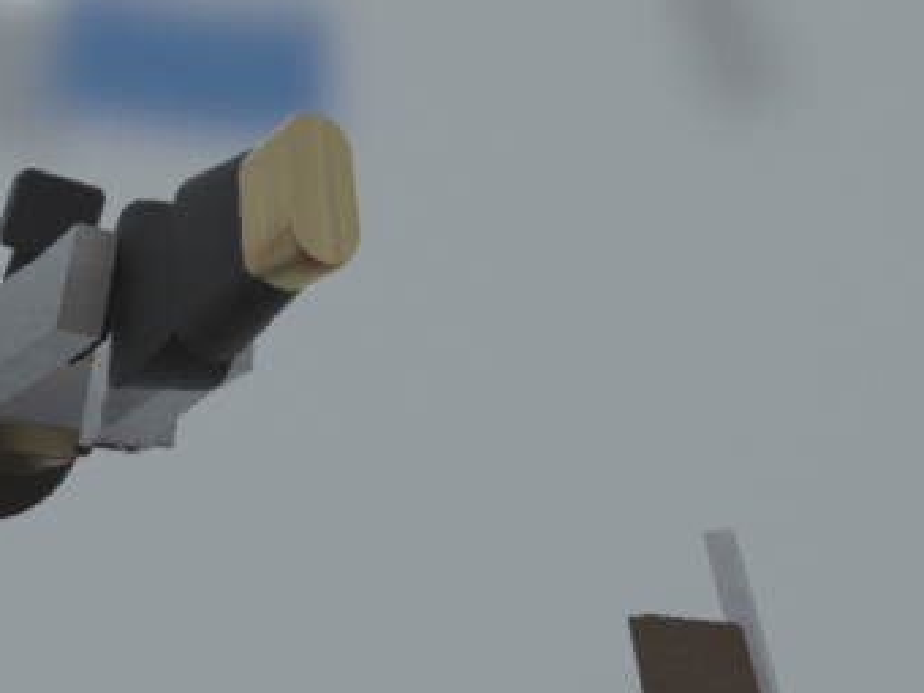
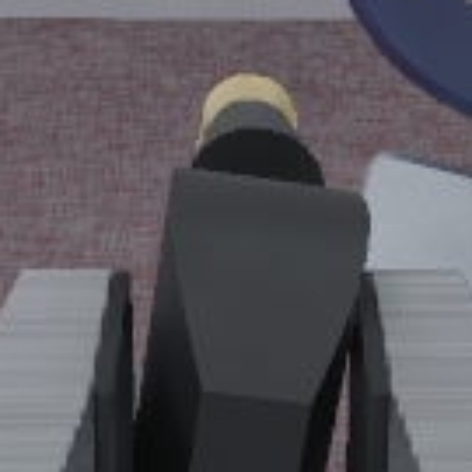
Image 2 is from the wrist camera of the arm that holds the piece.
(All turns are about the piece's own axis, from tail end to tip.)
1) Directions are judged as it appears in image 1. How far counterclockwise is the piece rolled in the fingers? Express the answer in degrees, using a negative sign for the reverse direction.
8
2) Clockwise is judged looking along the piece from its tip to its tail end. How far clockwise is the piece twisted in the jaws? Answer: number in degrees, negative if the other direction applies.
-8
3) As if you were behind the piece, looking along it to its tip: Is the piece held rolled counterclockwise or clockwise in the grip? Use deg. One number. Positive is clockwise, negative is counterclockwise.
8
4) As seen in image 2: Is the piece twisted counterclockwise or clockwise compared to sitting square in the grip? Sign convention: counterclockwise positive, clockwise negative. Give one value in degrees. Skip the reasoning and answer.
-8
